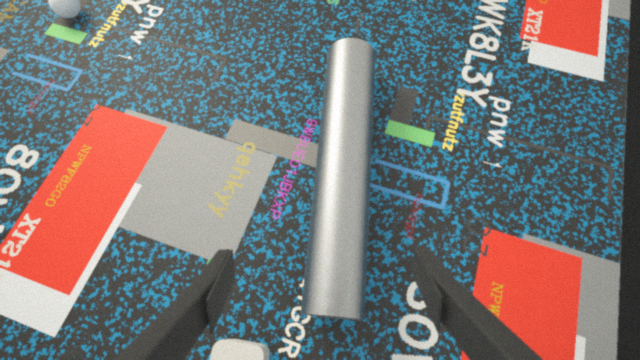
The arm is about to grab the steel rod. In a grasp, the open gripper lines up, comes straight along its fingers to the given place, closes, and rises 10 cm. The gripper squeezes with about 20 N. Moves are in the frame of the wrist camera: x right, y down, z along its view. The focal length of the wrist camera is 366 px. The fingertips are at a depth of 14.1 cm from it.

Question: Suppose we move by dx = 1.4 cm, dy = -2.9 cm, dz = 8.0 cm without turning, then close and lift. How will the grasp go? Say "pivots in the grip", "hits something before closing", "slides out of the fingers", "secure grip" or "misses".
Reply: slides out of the fingers

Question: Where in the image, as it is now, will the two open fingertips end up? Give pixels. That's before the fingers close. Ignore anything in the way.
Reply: [287, 185] and [401, 183]

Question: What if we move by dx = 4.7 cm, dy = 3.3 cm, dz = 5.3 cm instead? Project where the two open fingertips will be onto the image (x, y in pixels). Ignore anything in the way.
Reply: [347, 303] and [477, 301]

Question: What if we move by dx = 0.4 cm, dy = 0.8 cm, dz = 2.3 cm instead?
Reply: [255, 270] and [409, 268]

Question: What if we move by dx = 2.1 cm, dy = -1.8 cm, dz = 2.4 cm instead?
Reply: [294, 211] and [446, 209]

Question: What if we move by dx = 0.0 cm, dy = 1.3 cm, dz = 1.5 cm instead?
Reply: [242, 286] and [404, 284]
